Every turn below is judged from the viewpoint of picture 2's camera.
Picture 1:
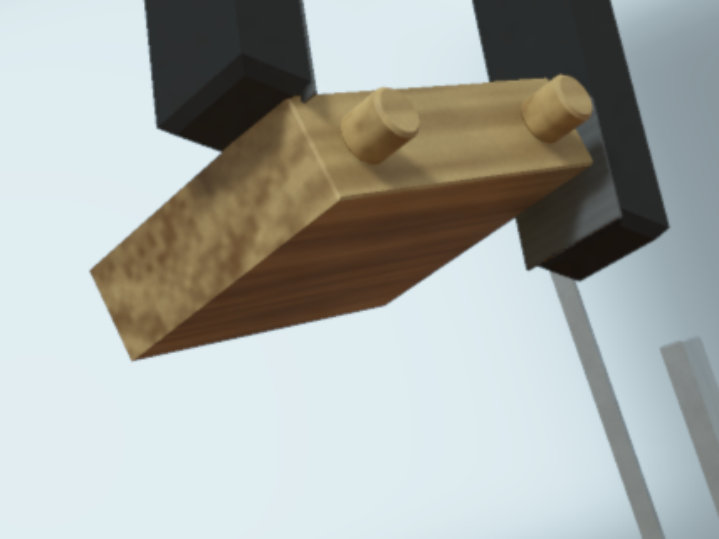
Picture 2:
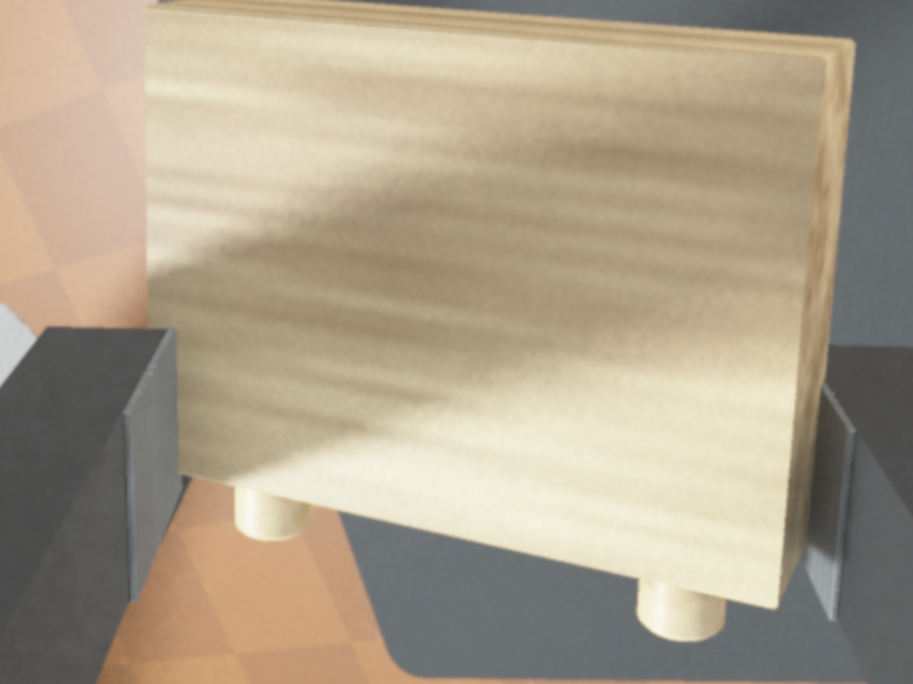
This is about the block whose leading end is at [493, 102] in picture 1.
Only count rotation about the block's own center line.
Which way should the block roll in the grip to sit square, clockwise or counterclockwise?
Counterclockwise
